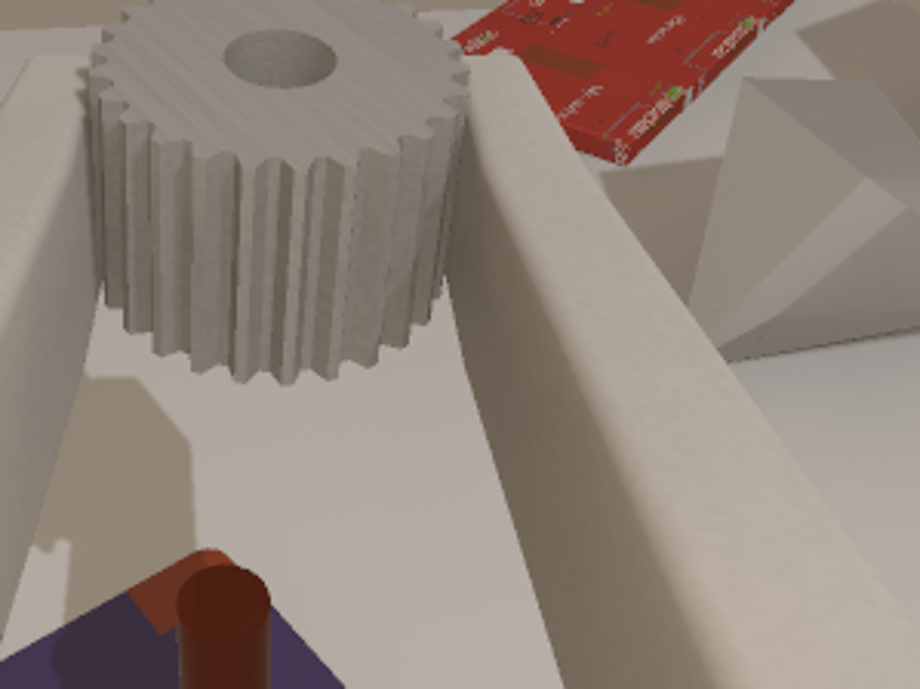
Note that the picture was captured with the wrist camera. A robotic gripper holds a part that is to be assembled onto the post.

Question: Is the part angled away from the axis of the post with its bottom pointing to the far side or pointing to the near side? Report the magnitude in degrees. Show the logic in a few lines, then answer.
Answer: Bottom at (269,258)
20 mm back along its center line: (278,85)
If it were straight, that would be at (269,76)
The difference has a component of 8.6 px to the near side
At about 5.11 px/mm, that's 8.6 / 5.11 = 1.7 mm
Its back end leans asin(1.7 / 20) = 5° that way, so its bottom points to the far side
Answer: Far side, 5°

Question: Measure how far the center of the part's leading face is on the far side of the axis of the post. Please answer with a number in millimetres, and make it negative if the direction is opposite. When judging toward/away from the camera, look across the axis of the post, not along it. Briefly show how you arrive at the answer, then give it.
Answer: Bottom at (269,258), post at (223,602)
Gap along the axis ≈ 37.5 mm
Pushed straight on, it lands at (269,541)
Its miss has a component of 59.6 px to the far side
Scale that way ≈ 7.5 px/mm
Offset = 59.6 / 7.5 = 7.9 mm
Answer: +7.9

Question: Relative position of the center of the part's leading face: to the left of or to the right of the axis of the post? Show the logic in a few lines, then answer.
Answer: Bottom at (269,258), post at (223,602)
Gap along the axis ≈ 37.5 mm
Pushed straight on, it lands at (269,541)
Its miss has a component of 46.9 px right
Scale that way ≈ 9.34 px/mm
Offset = 46.9 / 9.34 = 5.0 mm
Answer: Right
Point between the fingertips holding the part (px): (274,154)
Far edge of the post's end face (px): (224,564)
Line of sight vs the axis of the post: 41°
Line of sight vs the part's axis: 50°
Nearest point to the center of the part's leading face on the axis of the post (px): (217,310)
